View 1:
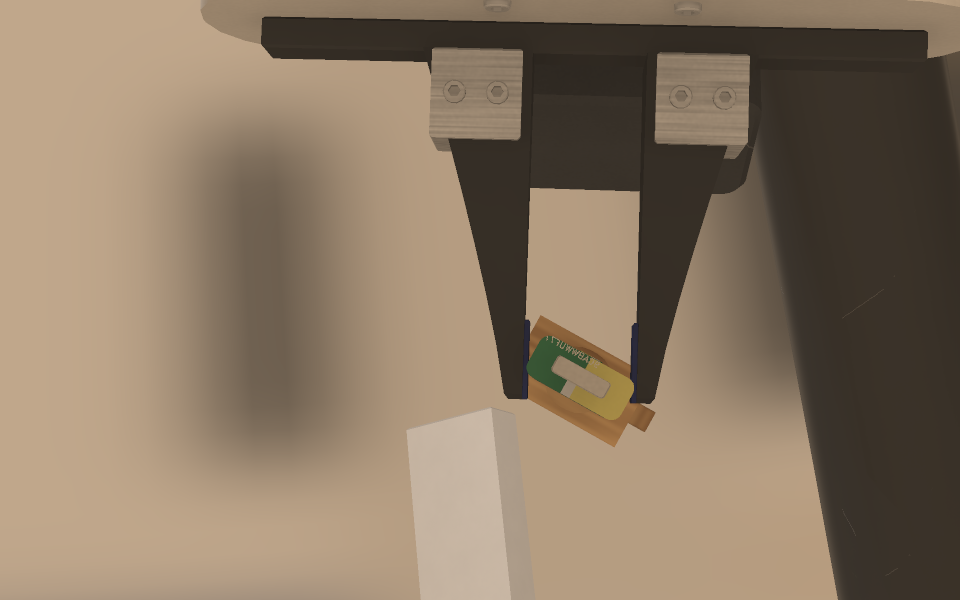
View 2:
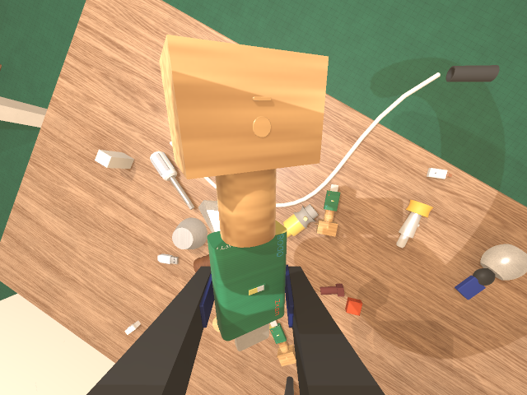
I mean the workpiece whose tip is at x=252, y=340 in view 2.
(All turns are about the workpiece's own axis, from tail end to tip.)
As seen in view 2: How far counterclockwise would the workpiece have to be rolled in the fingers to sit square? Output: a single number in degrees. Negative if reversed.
-27
